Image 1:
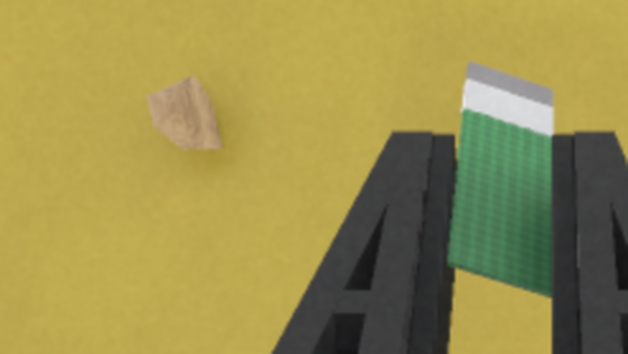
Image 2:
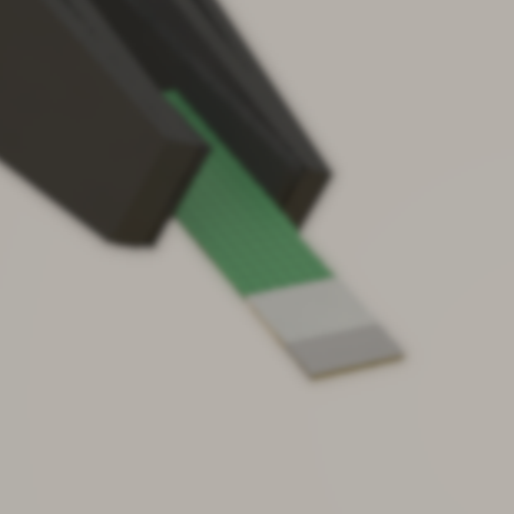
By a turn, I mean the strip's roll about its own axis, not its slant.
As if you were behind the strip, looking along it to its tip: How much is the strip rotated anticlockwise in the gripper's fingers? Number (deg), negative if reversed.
-21
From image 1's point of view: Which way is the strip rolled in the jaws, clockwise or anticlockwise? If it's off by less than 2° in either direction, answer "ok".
clockwise
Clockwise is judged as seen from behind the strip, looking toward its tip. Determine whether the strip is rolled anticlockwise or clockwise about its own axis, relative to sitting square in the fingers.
clockwise
